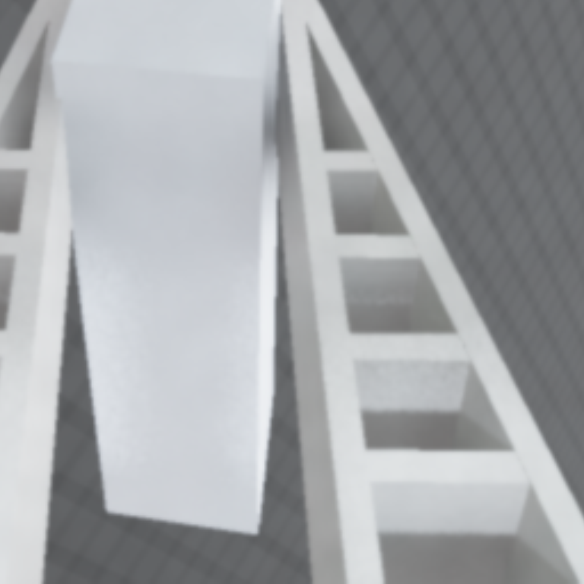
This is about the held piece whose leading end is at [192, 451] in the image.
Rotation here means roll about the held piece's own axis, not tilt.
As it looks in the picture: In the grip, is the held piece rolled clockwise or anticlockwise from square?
clockwise
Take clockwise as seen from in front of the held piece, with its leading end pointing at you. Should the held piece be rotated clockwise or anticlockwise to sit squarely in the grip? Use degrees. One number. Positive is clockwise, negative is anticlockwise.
9
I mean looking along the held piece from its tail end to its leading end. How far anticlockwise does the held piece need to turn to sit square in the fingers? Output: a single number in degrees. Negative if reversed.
9
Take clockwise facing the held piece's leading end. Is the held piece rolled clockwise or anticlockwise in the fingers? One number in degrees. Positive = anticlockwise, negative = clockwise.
9
